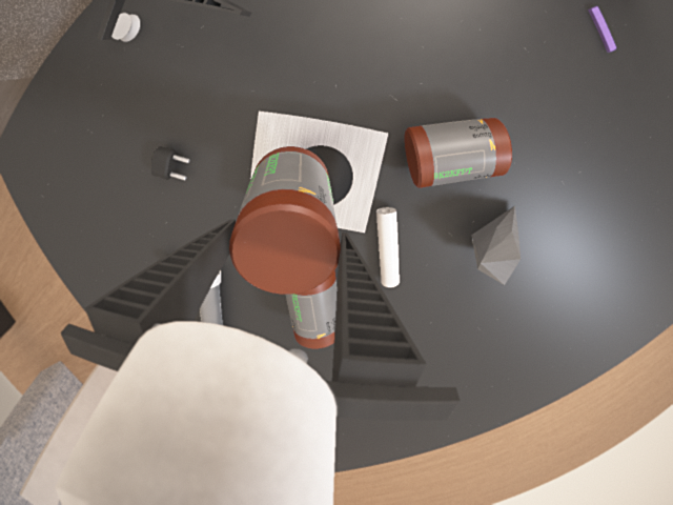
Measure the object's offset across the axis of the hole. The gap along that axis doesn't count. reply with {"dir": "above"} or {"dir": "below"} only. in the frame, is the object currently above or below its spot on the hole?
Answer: {"dir": "above"}
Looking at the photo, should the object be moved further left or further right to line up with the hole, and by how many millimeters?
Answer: Further right, 18.3 mm
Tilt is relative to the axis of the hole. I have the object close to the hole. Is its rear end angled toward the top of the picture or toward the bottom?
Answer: Bottom
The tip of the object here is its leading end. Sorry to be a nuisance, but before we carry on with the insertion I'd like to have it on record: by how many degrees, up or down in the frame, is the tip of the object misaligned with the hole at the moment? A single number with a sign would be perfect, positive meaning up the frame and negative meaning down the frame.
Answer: +10°
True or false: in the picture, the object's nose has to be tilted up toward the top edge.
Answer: False
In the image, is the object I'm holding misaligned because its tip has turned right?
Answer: No
